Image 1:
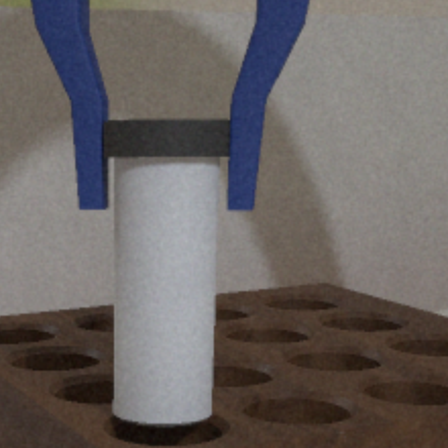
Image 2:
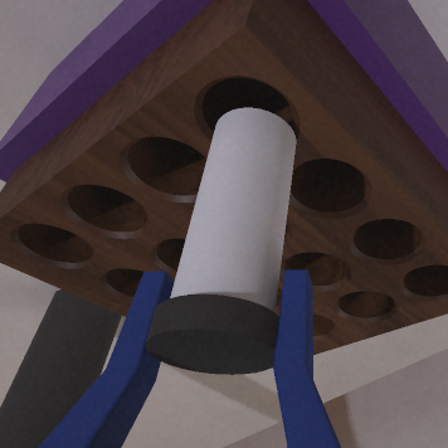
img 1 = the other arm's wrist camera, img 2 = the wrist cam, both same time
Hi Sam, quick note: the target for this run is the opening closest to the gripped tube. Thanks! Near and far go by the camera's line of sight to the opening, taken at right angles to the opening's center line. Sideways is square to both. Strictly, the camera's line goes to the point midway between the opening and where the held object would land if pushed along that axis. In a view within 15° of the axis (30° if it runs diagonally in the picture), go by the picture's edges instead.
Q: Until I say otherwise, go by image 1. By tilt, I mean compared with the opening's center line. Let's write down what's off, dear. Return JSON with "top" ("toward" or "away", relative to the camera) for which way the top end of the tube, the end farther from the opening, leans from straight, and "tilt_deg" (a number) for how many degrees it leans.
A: {"top": "away", "tilt_deg": 4}
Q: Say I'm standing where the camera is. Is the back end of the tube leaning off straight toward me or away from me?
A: Away
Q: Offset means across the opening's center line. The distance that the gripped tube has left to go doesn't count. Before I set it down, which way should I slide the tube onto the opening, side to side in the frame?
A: Right
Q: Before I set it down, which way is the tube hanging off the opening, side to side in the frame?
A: Left
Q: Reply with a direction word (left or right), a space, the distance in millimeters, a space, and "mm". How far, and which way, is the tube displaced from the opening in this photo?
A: left 1.1 mm
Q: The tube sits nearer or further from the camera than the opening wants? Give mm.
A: Further, 5.8 mm.
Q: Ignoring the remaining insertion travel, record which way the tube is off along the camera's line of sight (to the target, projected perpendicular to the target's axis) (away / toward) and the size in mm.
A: Away, 5.8 mm
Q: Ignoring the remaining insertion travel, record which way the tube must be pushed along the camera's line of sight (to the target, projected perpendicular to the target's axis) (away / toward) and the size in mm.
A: Toward, 5.8 mm
